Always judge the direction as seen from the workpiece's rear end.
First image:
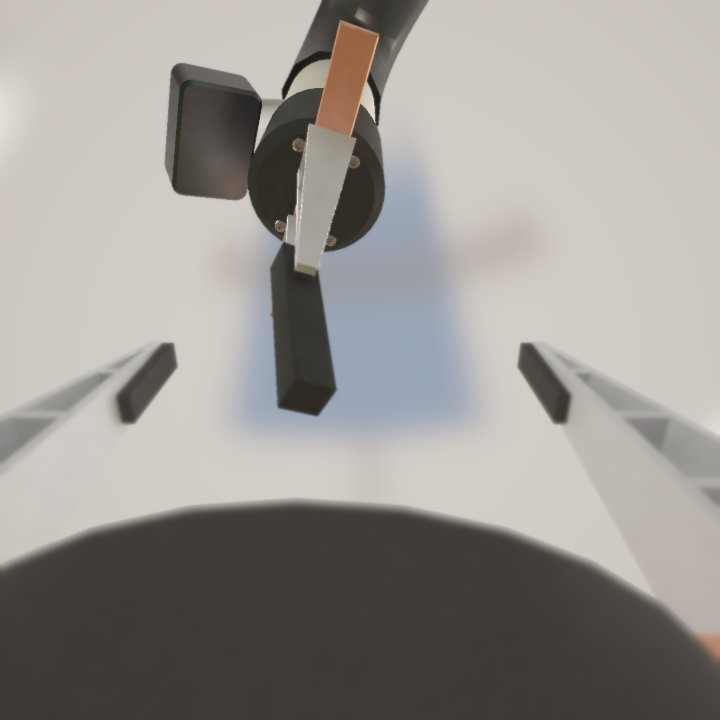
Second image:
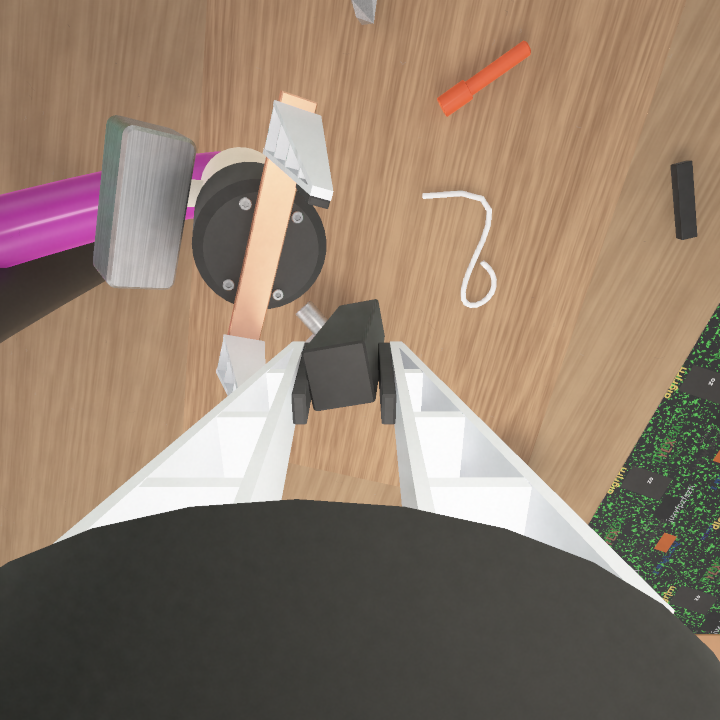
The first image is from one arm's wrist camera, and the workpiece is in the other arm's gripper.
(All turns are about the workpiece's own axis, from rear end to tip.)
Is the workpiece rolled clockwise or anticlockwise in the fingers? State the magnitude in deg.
11 degrees anticlockwise
